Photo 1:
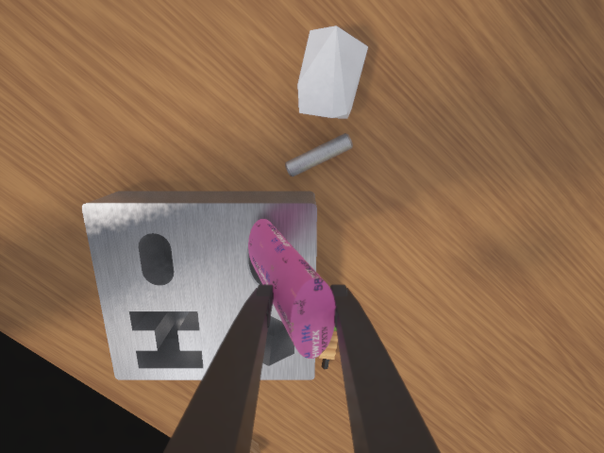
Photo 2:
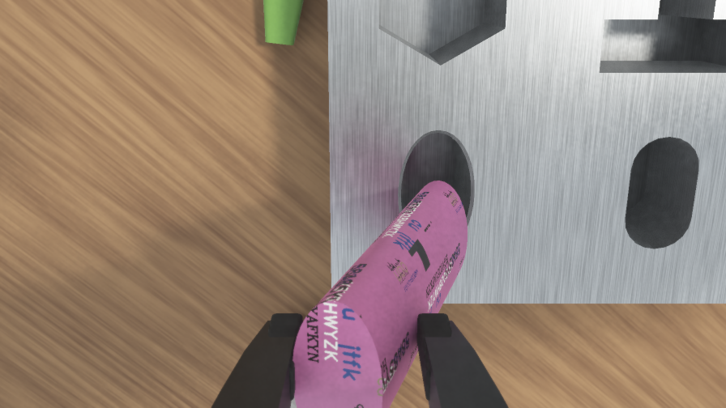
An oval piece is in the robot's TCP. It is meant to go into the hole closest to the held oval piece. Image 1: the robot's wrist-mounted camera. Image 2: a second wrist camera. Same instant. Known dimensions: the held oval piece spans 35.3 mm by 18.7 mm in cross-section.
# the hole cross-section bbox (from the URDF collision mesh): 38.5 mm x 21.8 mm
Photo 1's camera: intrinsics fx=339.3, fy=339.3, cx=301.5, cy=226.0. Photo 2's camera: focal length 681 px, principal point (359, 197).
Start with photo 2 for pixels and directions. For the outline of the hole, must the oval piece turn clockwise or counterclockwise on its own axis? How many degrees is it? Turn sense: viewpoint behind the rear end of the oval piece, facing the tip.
0°
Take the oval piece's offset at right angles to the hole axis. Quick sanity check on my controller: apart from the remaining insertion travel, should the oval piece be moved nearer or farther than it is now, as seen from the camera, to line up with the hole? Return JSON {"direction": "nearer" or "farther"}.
{"direction": "nearer"}
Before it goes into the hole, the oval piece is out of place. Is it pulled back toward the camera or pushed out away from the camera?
Pushed out
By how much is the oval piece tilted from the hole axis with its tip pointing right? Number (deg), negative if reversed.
18
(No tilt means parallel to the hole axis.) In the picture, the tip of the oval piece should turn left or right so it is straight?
left
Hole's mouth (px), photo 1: (265, 260)
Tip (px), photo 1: (263, 246)
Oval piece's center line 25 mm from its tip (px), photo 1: (273, 261)
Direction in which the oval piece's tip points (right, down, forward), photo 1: [-0.33, -0.28, 0.90]
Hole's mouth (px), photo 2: (436, 194)
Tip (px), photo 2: (437, 235)
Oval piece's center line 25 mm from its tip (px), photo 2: (417, 265)
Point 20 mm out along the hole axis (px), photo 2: (443, 214)
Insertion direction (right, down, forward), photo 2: [0.00, -0.29, 0.96]
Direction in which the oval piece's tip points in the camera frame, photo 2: [0.33, -0.28, 0.90]
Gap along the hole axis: 5.8 mm
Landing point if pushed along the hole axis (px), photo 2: (435, 229)
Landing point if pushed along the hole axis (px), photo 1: (264, 243)
